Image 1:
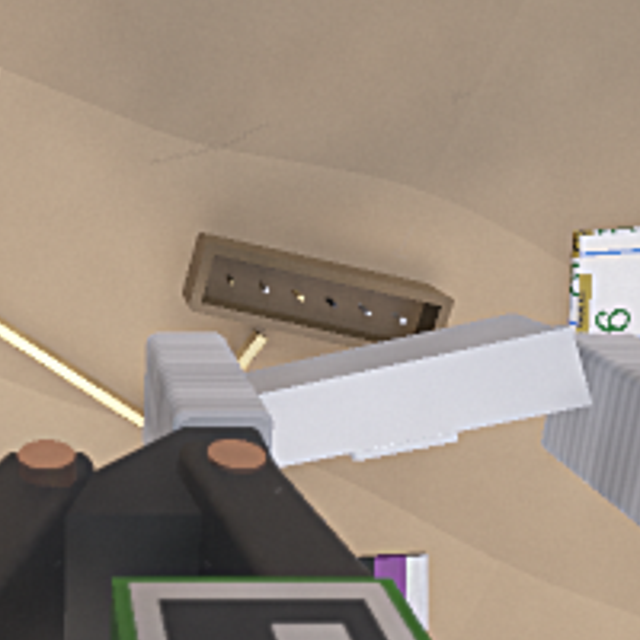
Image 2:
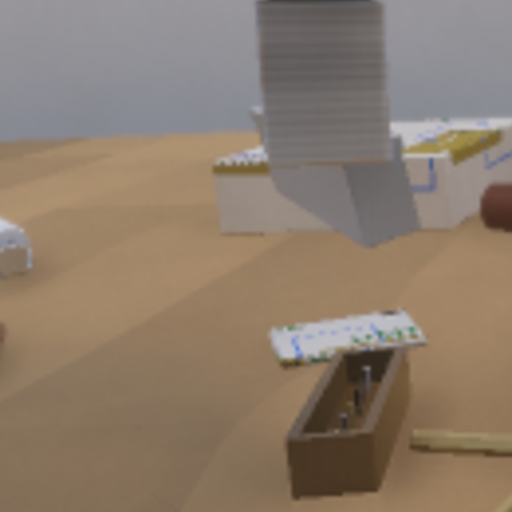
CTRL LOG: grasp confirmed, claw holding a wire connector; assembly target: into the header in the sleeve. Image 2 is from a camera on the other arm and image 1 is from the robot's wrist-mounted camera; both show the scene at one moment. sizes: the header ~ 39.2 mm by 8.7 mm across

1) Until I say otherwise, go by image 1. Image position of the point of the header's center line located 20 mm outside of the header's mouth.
x=362, y=343

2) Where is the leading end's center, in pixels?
x=366, y=377

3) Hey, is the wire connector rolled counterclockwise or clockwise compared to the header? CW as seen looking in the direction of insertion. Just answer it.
counterclockwise

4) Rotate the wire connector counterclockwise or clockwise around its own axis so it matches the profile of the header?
clockwise

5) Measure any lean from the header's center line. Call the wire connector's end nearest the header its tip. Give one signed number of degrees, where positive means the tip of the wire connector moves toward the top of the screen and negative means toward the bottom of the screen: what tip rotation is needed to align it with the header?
9

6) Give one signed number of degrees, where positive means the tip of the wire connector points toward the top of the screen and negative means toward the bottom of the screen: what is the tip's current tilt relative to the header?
-9

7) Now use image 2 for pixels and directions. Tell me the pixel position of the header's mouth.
x=352, y=387

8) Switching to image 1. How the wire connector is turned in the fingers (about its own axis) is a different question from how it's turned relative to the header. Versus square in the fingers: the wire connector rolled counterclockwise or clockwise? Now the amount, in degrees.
counterclockwise, 15°

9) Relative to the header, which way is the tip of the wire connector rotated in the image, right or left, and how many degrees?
Right, 8 degrees

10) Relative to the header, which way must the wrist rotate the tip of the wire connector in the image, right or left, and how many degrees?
Left, 8 degrees

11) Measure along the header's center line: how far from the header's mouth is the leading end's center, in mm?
29.1 mm

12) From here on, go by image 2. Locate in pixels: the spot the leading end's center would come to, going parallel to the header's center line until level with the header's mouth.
x=364, y=390

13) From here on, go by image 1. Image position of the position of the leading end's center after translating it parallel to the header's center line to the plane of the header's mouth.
x=304, y=313

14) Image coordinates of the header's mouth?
x=320, y=304

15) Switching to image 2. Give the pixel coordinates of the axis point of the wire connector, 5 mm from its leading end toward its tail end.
x=335, y=179

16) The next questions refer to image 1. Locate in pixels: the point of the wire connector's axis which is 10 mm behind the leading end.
x=384, y=395

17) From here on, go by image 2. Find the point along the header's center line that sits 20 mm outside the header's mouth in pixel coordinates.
x=338, y=265

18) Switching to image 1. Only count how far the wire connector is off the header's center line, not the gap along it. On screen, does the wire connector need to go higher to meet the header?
Yes

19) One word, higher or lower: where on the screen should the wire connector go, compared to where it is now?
higher

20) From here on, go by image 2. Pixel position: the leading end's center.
x=344, y=210
